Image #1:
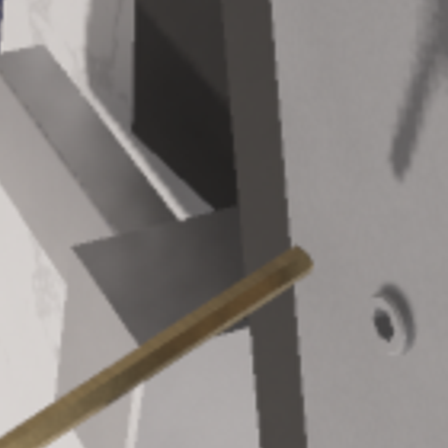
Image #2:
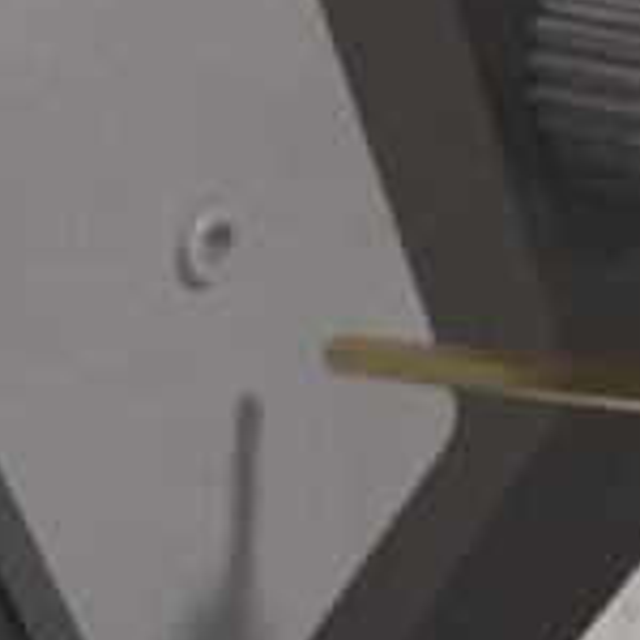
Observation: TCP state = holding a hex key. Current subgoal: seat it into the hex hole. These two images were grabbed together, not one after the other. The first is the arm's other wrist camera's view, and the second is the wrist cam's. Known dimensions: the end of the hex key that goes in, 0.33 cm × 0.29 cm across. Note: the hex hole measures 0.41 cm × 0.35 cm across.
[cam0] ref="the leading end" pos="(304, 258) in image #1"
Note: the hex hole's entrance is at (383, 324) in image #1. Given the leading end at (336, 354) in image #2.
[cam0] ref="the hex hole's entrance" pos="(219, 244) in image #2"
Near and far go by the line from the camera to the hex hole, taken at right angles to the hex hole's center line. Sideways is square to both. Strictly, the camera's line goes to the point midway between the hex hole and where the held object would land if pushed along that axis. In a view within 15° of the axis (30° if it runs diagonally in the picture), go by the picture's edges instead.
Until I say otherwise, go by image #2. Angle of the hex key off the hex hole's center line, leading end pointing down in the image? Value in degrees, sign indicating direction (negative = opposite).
5
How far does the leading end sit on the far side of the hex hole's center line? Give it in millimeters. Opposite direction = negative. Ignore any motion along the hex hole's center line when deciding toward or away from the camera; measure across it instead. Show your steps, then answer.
Image #2: leading end at (336, 354), hex hole at (219, 244)
Image #1: leading end at (304, 258), hex hole at (383, 324)
Let g be the gap along the axis, d the offset away from image #2's camera, and s the offset downward in image #2
s ≈ 6.3 mm
In image #2 it looks 12.1 mm out along the axis: 0.8 g + 0.6 d - 0.01 s = 12.1
In image #1 it looks -8.7 mm across the axis (down is positive): -0.99 d - 0.16 s = -8.7
Solving: g = 9.4 mm, d = 7.8 mm
So: 7.8
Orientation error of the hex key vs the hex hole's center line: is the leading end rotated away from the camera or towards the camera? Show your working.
If it were straight, the hex key would be seen about 56° from end-on
It's seen about 41° from end-on
Its back end leans 56 - 41 = 15° towards the camera, so its leading end points away from the camera
So: away
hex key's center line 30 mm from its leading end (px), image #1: (77, 406)
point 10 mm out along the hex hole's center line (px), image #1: (304, 346)
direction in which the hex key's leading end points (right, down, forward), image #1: [0.83, -0.44, 0.33]
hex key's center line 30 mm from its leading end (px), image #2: (590, 382)
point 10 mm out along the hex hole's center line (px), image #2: (314, 267)
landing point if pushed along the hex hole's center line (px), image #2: (248, 331)
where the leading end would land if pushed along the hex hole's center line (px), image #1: (379, 238)
